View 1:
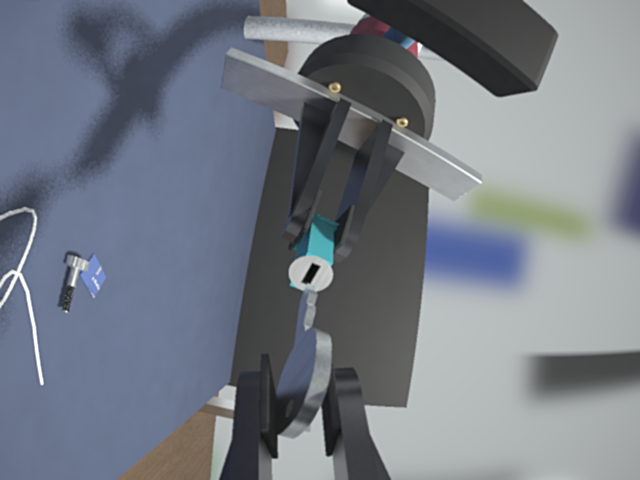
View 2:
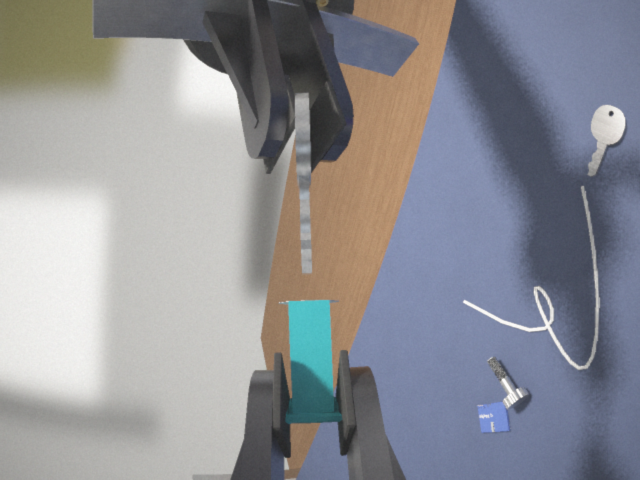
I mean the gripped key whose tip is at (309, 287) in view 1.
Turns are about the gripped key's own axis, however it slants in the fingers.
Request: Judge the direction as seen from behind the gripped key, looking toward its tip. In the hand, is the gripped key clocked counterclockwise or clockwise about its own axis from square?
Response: clockwise
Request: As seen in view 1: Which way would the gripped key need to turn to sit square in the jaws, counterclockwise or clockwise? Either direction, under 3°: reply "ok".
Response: counterclockwise
